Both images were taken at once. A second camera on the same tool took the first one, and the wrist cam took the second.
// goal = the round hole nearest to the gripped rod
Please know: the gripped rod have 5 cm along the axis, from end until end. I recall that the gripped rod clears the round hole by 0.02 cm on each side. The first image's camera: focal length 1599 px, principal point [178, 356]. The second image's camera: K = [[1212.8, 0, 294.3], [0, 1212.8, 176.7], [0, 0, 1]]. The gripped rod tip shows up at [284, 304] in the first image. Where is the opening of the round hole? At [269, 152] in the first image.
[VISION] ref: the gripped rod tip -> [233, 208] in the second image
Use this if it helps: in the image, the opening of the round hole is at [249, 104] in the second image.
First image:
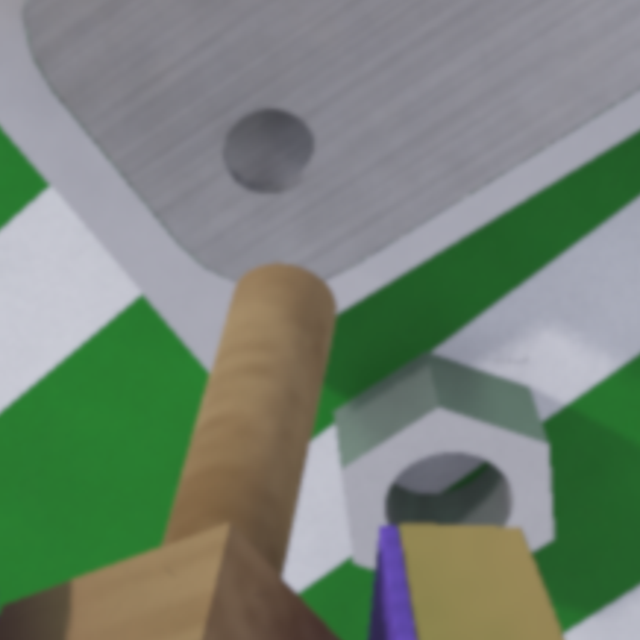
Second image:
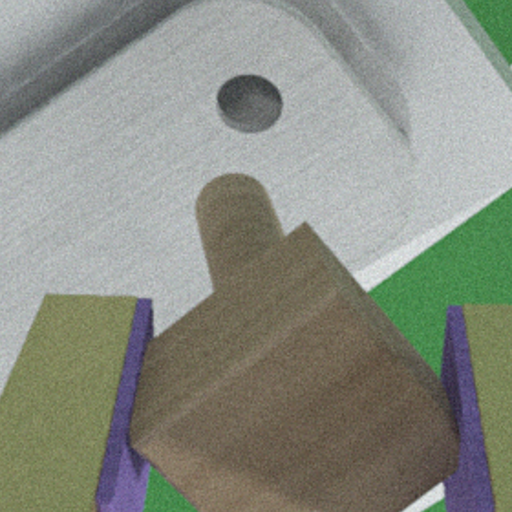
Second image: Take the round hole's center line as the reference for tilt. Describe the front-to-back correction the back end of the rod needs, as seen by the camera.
Leaning away from the camera

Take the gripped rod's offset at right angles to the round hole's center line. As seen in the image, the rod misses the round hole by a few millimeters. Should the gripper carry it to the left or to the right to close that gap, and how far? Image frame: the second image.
To the right, 0.6 mm

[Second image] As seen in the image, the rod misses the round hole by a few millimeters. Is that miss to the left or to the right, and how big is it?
To the left, 0.6 mm

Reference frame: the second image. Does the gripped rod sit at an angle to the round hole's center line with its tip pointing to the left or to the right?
Left

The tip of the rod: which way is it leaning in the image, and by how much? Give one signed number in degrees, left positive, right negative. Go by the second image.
9°

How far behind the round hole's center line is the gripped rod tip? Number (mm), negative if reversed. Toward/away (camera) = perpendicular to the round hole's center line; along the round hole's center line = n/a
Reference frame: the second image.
-1.5

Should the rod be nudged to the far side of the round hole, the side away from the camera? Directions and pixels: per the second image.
Yes

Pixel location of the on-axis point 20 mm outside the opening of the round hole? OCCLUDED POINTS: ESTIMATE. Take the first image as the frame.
[276, 245]

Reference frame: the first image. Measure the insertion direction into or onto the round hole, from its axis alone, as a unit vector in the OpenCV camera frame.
[0.02, -0.52, 0.86]

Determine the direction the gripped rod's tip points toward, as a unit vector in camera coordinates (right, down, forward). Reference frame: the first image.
[0.20, -0.66, 0.72]

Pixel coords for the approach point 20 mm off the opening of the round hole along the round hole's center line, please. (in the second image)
[241, 183]

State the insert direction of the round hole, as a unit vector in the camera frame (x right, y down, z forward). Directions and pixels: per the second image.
[0.02, -0.53, 0.85]

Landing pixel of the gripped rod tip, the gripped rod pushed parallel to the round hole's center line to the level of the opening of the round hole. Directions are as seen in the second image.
[245, 94]

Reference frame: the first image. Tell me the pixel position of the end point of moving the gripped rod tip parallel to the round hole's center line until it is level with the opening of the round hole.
[273, 166]

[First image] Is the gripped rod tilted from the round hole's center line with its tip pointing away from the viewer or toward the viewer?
Toward

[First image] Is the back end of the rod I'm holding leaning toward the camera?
No.

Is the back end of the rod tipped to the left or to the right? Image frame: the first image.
left
